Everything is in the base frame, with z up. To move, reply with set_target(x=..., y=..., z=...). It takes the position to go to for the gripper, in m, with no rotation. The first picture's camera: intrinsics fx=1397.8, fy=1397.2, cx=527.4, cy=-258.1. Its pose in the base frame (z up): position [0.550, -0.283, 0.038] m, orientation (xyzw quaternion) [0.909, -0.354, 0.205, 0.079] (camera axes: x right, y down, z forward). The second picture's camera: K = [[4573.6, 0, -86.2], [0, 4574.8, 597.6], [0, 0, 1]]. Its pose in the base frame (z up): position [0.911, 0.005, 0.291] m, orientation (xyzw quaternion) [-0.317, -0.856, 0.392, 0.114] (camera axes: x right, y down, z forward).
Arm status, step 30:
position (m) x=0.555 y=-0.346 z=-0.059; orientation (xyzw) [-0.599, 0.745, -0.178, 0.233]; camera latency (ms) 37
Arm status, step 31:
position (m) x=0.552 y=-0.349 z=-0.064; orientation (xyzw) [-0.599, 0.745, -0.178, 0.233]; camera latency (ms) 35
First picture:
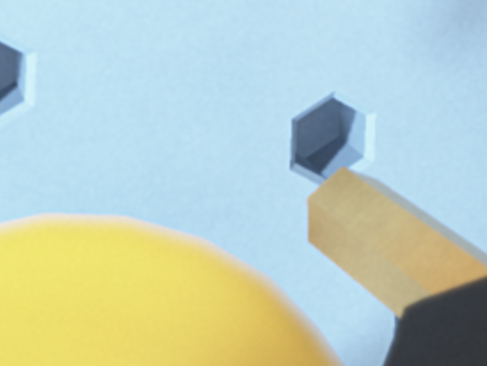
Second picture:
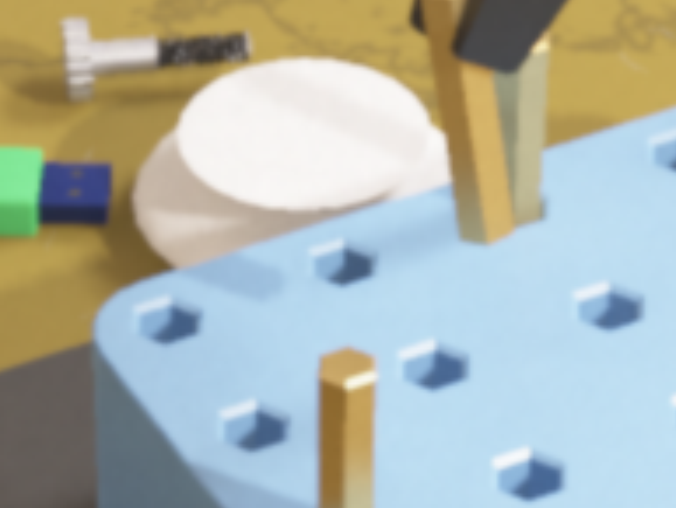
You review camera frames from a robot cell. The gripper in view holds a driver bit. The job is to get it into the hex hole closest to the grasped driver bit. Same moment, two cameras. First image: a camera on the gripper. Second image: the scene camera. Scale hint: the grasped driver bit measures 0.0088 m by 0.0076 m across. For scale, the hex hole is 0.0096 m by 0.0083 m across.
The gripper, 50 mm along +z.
set_target(x=0.552, y=-0.349, z=-0.014)

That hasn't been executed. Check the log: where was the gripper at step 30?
x=0.555 y=-0.346 z=-0.059

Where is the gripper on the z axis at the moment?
-0.064

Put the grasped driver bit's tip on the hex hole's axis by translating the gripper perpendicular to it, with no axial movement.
set_target(x=0.557, y=-0.354, z=-0.064)
